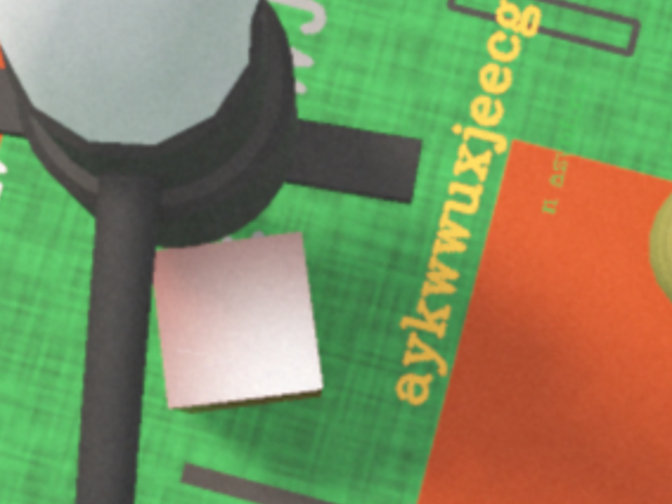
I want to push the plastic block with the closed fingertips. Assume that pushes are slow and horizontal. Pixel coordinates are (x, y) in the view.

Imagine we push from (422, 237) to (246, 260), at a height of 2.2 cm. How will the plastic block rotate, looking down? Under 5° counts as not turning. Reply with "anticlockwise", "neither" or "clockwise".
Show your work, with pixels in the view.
In the view, it goes mostly left.
The center of mass is at (242, 329).
The push's line passes above the center of mass.
Pushing left, above the center of mass, turns it counterclockwise.
Answer: anticlockwise
